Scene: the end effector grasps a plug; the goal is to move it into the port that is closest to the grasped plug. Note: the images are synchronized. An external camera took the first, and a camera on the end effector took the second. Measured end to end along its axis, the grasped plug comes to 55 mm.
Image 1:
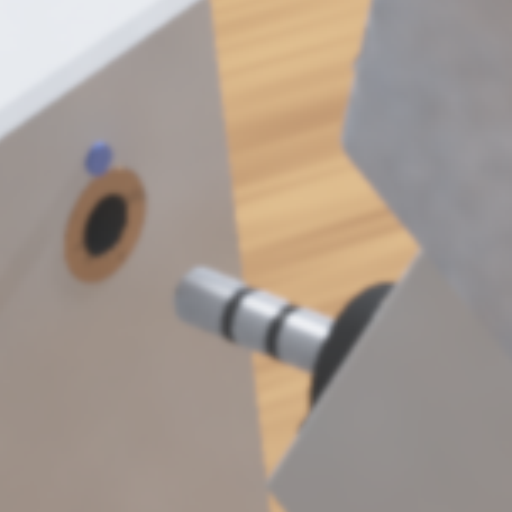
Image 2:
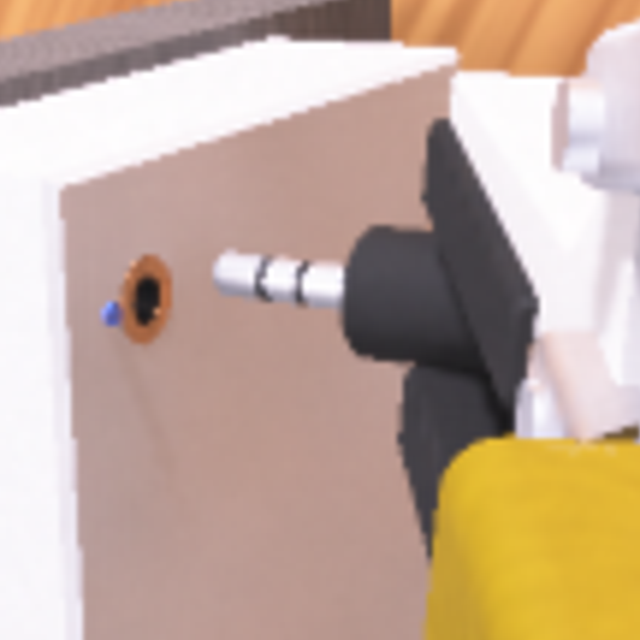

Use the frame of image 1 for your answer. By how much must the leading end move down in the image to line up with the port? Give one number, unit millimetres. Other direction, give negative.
-1.9
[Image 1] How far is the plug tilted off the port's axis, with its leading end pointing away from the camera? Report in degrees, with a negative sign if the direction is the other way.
0
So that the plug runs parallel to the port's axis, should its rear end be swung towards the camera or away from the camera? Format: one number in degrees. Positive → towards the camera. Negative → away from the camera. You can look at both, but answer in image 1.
0
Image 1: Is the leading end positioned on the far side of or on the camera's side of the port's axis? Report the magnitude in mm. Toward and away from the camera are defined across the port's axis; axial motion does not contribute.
far side, 4.3 mm
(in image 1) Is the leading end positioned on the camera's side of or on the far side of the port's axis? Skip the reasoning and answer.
far side
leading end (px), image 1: [187, 292]
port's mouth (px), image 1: [105, 225]
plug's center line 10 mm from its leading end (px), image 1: [312, 343]
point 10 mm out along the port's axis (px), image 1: [229, 275]
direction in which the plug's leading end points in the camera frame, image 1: [-0.83, -0.25, 0.50]
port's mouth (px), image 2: [146, 299]
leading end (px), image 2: [221, 273]
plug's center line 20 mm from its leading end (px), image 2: [442, 300]
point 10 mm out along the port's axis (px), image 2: [250, 314]
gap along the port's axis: 4.5 mm
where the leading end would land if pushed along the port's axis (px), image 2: [175, 267]
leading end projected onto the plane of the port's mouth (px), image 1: [131, 269]
